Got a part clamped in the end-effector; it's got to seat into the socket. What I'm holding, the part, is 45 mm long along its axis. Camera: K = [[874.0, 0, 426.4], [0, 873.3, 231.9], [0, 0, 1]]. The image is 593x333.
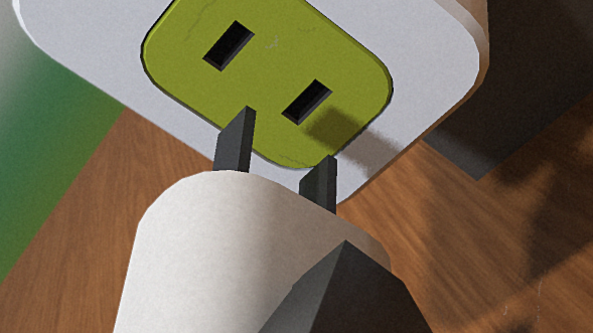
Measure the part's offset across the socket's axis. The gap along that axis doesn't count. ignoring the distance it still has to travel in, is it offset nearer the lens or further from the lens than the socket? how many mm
further from the lens, 4 mm
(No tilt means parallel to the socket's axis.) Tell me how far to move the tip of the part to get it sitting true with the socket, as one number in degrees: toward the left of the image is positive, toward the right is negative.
-6°
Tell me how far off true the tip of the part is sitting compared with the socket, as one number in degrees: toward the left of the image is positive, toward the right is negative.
6°
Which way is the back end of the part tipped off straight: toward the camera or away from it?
The back end is tipped away from the camera.
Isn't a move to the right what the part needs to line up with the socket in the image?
No
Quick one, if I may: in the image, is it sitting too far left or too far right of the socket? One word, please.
right
